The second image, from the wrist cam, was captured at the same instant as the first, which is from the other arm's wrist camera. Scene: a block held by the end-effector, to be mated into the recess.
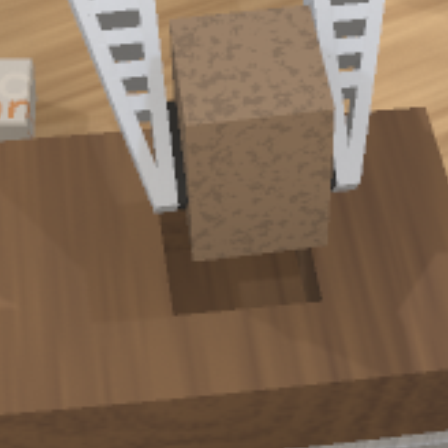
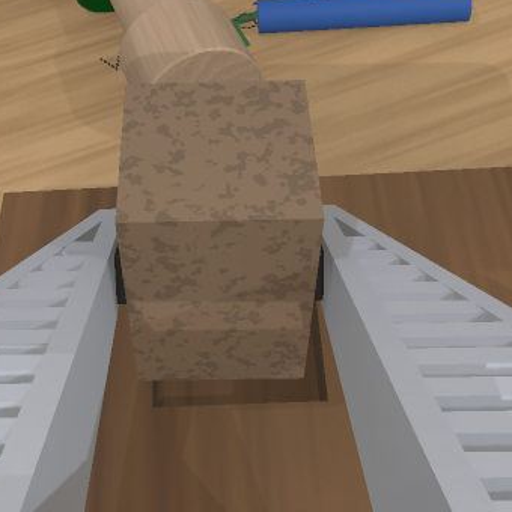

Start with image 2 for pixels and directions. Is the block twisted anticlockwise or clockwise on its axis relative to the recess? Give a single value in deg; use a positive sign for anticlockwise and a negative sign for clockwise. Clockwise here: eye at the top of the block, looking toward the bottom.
0
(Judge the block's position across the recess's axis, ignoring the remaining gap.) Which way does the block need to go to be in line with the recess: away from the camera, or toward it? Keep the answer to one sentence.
It needs to go away from the camera.
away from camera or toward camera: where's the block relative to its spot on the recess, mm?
toward camera, 2.8 mm
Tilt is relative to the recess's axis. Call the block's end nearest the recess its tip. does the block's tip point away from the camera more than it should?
no
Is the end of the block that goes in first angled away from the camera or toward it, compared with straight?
toward
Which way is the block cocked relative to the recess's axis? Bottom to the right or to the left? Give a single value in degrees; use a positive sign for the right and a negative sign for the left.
-3
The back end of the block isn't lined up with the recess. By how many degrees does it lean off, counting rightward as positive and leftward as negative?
+3°
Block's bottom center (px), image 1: [250, 201]
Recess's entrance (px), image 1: [237, 250]
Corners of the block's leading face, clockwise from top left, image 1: [177, 158], [304, 143], [327, 245], [193, 261]
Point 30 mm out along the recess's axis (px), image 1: [242, 140]
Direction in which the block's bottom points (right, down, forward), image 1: [-0.01, 0.65, 0.76]
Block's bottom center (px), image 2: [218, 309]
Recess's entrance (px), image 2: [236, 326]
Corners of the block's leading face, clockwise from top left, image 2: [144, 249], [289, 246], [303, 378], [138, 380]
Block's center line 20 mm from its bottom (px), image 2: [217, 229]
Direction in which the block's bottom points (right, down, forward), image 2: [0.03, 0.70, 0.72]
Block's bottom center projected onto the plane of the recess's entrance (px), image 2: [221, 342]
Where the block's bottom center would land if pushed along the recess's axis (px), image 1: [248, 237]
